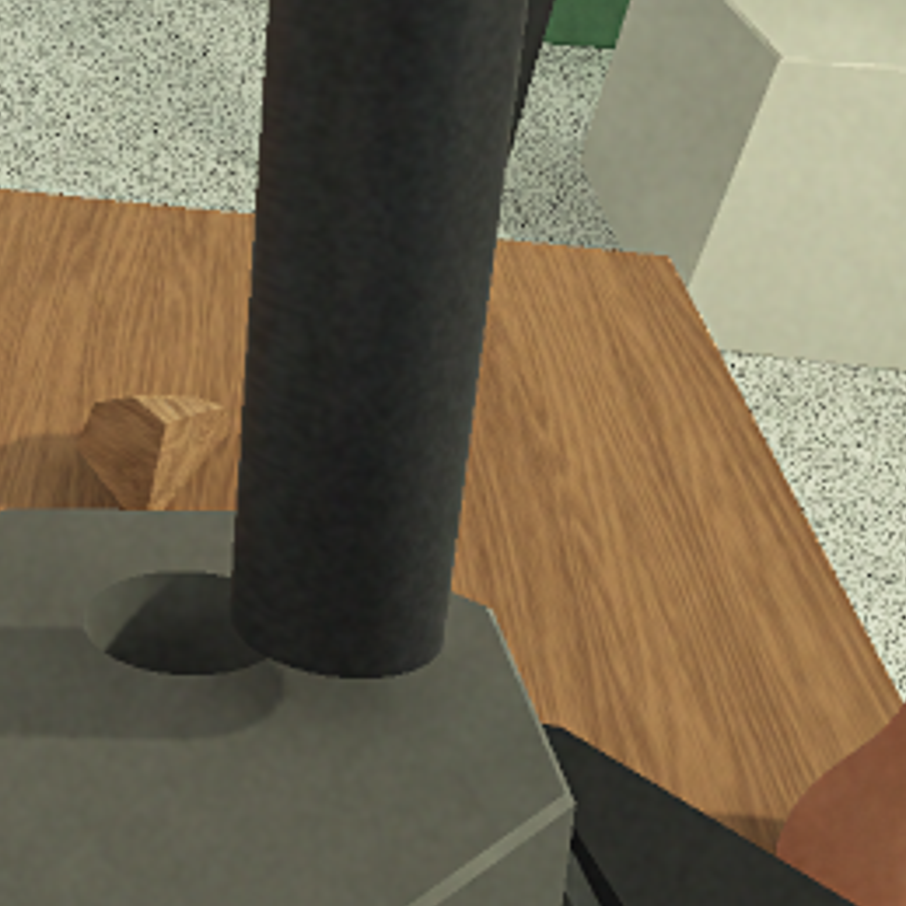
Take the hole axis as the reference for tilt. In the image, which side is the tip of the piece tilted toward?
Left
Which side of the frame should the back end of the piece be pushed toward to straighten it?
Left
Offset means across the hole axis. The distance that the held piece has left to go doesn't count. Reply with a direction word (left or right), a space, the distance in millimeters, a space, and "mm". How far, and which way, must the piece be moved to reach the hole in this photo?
left 9 mm
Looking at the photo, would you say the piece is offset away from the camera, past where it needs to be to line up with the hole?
No
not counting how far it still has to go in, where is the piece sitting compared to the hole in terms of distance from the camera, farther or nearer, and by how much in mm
nearer, 6 mm
